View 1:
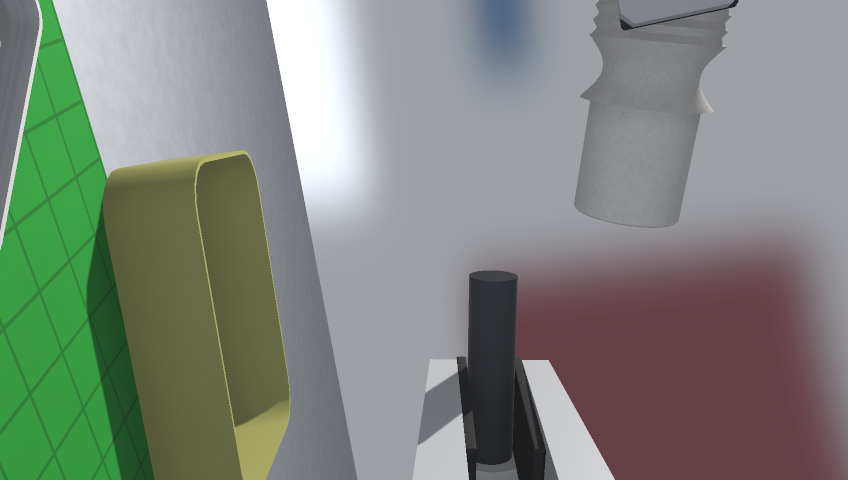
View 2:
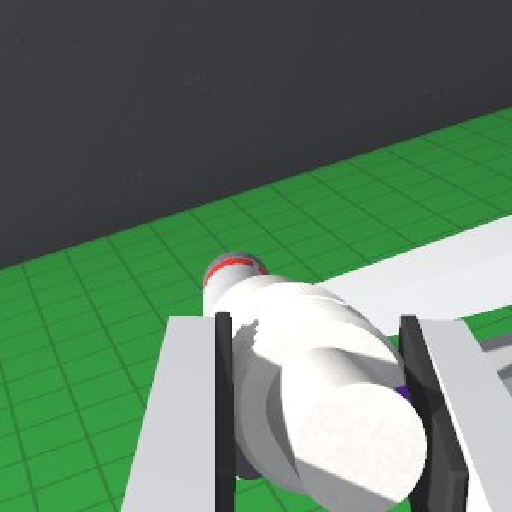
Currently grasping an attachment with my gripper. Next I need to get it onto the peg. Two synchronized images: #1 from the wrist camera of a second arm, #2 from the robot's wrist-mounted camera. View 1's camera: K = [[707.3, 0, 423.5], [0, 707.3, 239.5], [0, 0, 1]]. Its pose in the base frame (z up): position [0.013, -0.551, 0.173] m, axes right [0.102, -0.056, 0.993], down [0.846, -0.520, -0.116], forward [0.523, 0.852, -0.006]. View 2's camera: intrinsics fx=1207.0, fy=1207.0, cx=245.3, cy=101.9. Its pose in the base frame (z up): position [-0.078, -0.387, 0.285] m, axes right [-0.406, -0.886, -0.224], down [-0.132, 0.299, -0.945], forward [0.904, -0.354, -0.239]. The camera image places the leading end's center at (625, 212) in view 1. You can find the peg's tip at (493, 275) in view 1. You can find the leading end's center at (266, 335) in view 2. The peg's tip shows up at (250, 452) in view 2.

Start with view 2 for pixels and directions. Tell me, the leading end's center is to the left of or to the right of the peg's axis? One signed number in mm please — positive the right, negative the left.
+4.5
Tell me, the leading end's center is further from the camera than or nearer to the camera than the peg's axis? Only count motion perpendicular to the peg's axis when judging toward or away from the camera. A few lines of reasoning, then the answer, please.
View 2: leading end at (266, 335), peg at (250, 452)
View 1: leading end at (625, 212), peg at (493, 275)
Let g be the gap along the axis, d the offset away from view 2's camera, and s the offset to the right in view 2
s ≈ 4.5 mm
In view 2 it looks -16.3 mm out along the axis: 0.39 g + 0.92 d - 0.03 s = -16.3
In view 1 it looks 11.9 mm out along the axis: 0.97 g - 0.22 s = 11.9
Solving: g = 13.3 mm, d = -23.2 mm
Answer: Nearer
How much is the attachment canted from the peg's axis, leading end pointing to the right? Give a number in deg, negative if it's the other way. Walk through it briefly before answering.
Leading end at (266, 335)
50 mm back along its center line: (343, 428)
If it were straight, that would be at (288, 479)
The difference has a component of 60.2 px to the right
At about 9.31 px/mm, that's 60.2 / 9.31 = 6.5 mm
Its tail end leans asin(6.5 / 50) = 7° that way, so its leading end points to the left
Answer: -7
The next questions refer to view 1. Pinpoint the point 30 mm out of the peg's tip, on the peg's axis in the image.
(497, 117)
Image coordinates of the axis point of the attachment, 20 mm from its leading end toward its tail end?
(645, 100)
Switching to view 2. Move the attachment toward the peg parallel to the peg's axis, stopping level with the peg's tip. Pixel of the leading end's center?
(262, 310)
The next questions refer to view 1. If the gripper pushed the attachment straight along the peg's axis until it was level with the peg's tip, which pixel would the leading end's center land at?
(621, 285)
